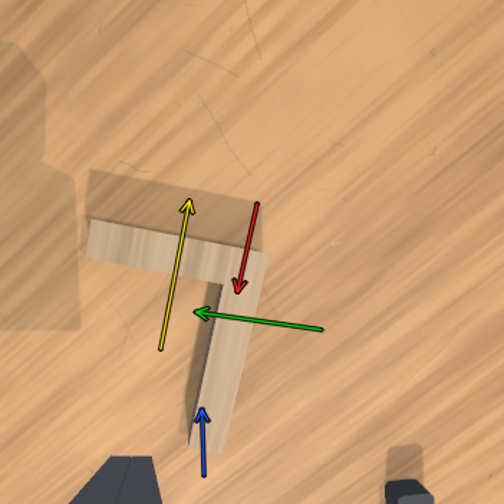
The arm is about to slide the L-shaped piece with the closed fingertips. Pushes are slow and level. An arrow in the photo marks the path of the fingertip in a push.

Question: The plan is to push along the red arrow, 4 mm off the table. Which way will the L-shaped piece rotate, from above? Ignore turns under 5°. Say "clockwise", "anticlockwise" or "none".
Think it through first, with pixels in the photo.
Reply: The push goes from [257, 203] to [237, 292].
In the photo, it goes mostly down.
The center of mass is at [199, 312].
The push's line passes right of the center of mass.
Pushing down, right of the center of mass, turns it clockwise.
Answer: clockwise
